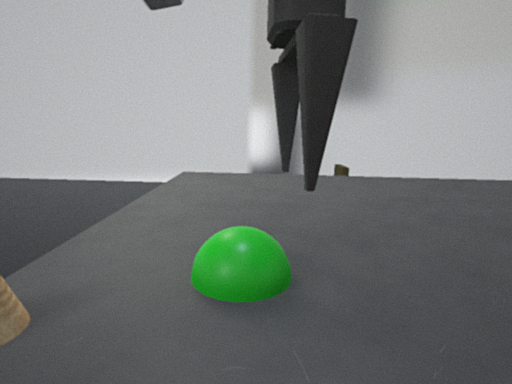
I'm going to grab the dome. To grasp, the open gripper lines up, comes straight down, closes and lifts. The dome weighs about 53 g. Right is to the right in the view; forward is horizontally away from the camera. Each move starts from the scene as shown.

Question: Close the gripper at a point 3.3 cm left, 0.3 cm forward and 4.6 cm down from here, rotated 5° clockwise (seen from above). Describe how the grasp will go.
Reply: It slips out of the fingers as they lift.

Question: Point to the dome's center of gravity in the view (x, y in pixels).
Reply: [241, 258]

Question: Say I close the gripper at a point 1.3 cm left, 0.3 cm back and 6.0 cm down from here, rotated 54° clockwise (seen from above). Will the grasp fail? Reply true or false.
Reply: true
